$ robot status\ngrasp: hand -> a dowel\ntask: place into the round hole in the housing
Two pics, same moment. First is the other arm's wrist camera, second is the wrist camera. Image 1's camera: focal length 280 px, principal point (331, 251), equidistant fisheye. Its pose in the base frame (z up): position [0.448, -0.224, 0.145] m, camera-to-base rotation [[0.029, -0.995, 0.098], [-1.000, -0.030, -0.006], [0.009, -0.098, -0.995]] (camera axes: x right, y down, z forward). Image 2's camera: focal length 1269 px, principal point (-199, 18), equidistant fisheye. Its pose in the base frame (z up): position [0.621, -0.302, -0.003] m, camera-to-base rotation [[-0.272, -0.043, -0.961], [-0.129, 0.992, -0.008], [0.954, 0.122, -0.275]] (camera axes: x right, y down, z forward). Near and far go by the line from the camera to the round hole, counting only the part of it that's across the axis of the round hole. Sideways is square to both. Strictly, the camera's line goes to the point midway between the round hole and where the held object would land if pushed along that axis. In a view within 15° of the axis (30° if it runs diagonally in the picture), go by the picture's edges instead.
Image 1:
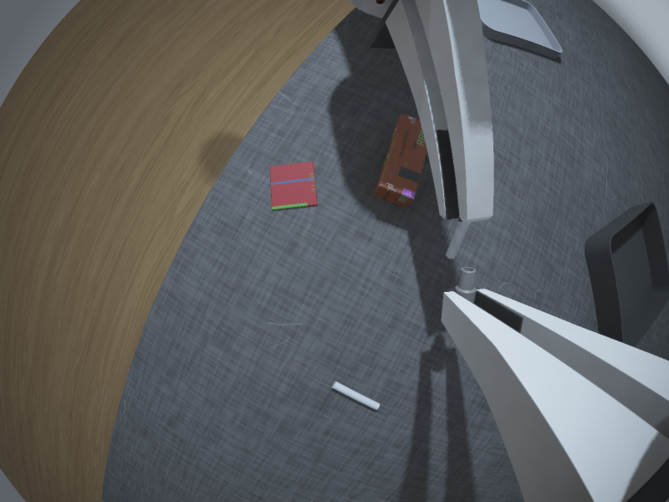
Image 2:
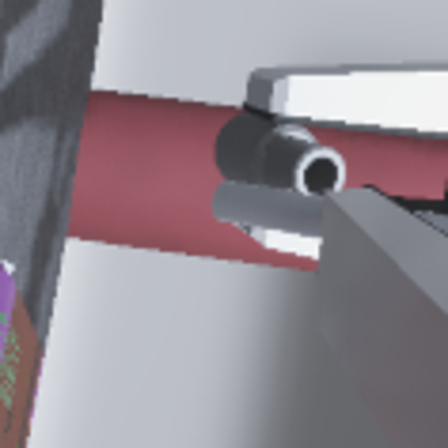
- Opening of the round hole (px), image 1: (468, 269)
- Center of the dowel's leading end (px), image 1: (450, 255)
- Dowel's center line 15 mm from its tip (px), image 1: (459, 233)
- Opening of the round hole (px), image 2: (321, 176)
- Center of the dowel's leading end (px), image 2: (224, 200)
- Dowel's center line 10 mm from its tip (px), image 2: (288, 212)
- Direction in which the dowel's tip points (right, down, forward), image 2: [-0.54, -0.04, 0.84]
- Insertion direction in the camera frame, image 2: [-0.09, -0.06, 0.99]
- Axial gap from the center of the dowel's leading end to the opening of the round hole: 2.5 mm
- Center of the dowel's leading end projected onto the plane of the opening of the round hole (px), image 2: (216, 196)
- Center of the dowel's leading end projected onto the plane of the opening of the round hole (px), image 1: (449, 260)
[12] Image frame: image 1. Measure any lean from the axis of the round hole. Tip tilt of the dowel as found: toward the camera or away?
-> As found, the tip is tilted 23° away from the camera.
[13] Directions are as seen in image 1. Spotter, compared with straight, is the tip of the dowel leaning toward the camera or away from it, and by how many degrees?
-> Away from the camera, 23°
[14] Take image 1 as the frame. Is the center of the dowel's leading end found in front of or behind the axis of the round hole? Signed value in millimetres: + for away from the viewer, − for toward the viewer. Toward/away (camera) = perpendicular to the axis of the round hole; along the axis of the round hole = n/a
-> 11.3
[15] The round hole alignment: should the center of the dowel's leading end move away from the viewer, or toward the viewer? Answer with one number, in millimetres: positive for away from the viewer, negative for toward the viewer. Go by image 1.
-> -11.3
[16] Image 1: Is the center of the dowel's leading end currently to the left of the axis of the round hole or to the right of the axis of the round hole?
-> Left
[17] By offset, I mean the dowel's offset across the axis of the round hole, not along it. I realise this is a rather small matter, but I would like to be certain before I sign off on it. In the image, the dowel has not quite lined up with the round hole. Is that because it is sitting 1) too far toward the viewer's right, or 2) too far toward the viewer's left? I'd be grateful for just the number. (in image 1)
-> 2
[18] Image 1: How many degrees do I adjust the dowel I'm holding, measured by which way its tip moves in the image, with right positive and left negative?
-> 15°
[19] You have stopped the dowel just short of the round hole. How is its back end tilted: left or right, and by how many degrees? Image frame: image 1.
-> Right, 15°
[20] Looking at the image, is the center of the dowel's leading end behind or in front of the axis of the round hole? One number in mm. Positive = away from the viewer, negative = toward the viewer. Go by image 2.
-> -13.2
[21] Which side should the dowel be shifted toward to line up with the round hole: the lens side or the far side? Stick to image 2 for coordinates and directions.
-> the far side
